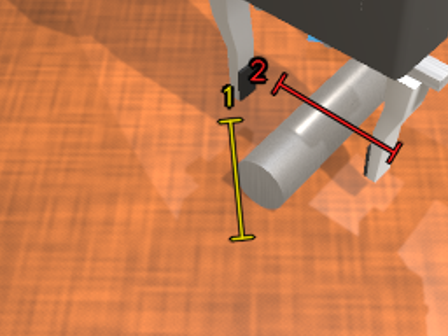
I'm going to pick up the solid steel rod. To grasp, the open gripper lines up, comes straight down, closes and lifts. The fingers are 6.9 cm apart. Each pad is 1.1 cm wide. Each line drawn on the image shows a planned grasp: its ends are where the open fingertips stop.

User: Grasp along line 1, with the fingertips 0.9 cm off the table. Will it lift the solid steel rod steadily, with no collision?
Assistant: No.
